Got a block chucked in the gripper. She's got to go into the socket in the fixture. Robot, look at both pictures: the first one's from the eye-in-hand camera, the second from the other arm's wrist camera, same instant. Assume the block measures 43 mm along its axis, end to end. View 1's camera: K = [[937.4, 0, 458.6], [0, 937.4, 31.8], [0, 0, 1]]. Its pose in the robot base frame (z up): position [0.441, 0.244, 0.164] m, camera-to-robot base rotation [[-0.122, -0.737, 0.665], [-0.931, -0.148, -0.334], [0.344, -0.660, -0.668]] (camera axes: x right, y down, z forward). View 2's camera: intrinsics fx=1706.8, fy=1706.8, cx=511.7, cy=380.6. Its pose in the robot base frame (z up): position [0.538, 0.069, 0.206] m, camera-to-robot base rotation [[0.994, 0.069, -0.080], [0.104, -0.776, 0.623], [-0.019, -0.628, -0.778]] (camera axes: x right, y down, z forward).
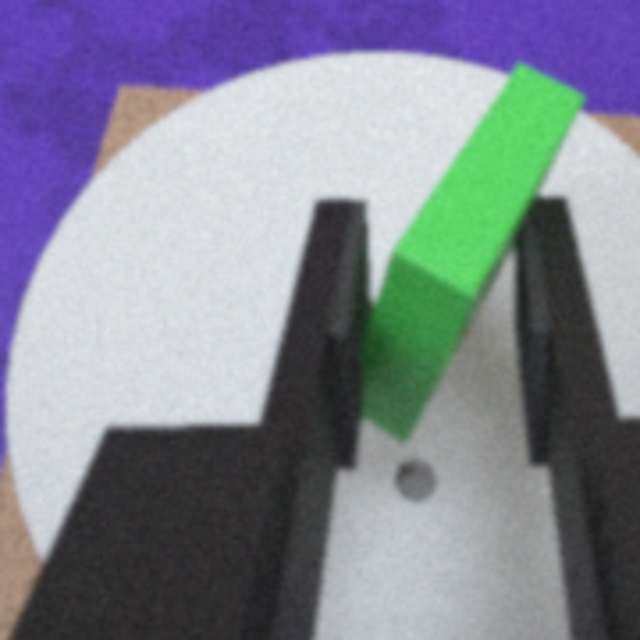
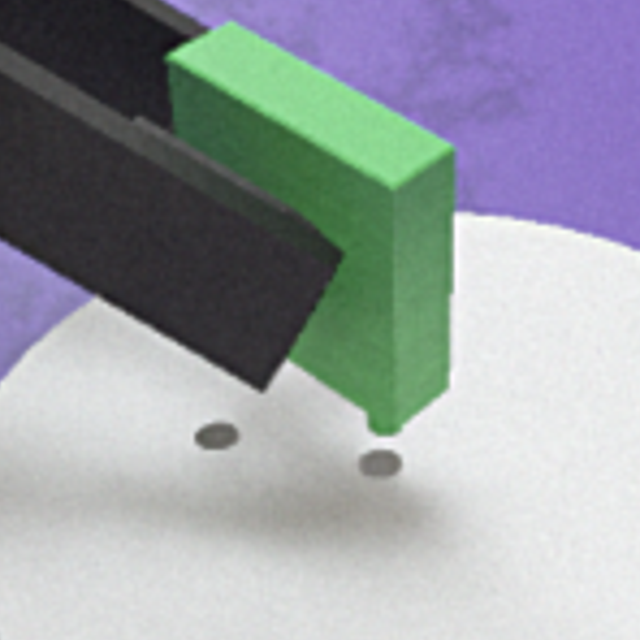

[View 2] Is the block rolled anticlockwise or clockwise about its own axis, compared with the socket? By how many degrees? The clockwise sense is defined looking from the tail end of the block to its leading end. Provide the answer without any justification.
28° clockwise

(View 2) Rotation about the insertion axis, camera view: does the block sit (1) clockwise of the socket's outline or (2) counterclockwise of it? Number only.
1

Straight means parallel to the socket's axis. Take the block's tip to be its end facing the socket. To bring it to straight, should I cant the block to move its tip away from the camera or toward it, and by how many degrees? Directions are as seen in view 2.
Tip toward the camera, 7°

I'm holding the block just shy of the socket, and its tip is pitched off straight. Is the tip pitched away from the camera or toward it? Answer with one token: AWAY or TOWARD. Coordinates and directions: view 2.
AWAY

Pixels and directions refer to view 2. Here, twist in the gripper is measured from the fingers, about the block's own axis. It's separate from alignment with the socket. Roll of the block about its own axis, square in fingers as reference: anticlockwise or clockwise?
Clockwise

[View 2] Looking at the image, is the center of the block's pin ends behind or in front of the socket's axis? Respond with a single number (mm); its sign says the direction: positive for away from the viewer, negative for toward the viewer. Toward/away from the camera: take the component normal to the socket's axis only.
-1.2

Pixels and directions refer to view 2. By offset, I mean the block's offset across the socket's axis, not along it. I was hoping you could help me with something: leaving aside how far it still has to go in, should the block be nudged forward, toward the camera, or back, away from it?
back

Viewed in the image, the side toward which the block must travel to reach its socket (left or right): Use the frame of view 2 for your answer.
Left

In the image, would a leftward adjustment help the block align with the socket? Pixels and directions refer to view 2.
Yes
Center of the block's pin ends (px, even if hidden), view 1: (423,346)
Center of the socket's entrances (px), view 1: (416,404)
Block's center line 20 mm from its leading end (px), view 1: (455,271)
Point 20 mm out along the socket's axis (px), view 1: (428,342)
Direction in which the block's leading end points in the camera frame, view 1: [-0.23, 0.71, 0.67]
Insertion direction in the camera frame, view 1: [-0.11, 0.70, 0.71]
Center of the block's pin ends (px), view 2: (321,383)
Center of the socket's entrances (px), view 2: (298,449)
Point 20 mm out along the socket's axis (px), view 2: (290,322)
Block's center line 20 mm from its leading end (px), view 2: (315,260)
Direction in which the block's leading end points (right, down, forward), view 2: [-0.04, 0.71, 0.70]
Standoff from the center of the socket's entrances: 11.5 mm
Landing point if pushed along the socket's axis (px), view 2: (324,454)
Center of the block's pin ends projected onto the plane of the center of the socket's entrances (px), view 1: (417,381)

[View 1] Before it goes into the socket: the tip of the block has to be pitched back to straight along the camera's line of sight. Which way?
Away from the lens

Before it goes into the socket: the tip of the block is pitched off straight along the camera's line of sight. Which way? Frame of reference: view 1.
Toward the lens

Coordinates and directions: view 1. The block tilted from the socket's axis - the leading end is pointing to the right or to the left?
Left

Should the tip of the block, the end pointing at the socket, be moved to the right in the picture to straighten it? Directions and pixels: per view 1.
Yes

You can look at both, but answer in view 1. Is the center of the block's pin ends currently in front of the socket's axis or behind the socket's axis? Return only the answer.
Behind
